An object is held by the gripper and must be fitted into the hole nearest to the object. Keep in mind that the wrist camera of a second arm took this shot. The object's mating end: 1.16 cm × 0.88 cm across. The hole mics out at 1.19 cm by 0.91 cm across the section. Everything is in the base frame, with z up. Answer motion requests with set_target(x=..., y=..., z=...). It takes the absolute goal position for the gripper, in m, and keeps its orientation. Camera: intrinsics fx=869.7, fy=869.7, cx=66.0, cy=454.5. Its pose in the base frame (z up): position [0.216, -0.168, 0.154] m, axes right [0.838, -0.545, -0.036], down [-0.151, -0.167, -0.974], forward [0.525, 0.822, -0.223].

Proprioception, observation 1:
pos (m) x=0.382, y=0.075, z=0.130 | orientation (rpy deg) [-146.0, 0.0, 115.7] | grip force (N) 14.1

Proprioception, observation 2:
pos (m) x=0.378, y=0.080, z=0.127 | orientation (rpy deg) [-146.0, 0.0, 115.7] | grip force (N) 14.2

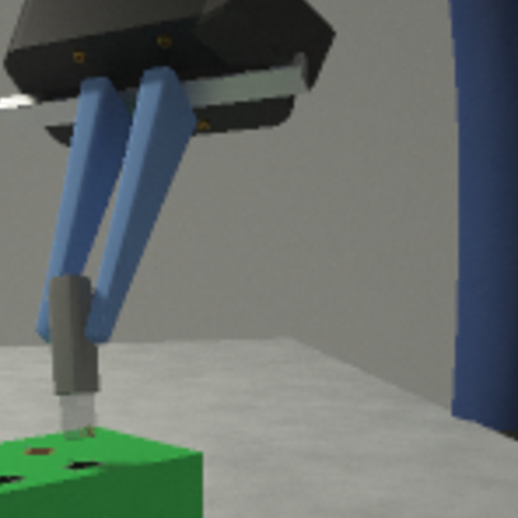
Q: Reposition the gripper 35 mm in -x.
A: set_target(x=0.343, y=0.080, z=0.127)

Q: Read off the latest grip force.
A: 14.2 N
